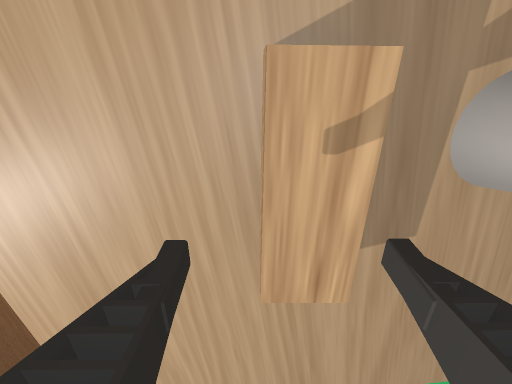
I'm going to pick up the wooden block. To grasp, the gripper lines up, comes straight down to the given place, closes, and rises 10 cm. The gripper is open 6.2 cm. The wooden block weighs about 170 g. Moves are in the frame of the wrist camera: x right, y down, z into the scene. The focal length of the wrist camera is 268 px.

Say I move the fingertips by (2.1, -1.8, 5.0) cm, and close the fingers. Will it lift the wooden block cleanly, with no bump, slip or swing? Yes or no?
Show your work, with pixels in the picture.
Open fingertips: (254, 194) and (376, 193)
Their height above the table: 3.2 cm
Way in: clear.
The fingers overlap it by 1.0 cm from their tips.
Width at the pads: 5.0 cm
Once gripped, the pads press on it head-on.
Weight: about 170 g
Center of mass: (308, 184), 0.1 cm horizontally from the middle of where it's gripped
The pads can hold that.
Answer: Yes

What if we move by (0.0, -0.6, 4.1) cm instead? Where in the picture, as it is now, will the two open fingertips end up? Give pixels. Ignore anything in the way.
(211, 220) and (341, 219)

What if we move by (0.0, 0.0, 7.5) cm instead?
(220, 224) and (323, 223)

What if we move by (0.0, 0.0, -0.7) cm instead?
(183, 257) and (394, 256)

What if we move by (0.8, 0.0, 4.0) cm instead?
(226, 233) and (358, 232)

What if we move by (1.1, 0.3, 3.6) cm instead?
(233, 242) and (370, 241)

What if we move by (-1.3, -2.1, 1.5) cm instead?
(163, 187) and (328, 186)
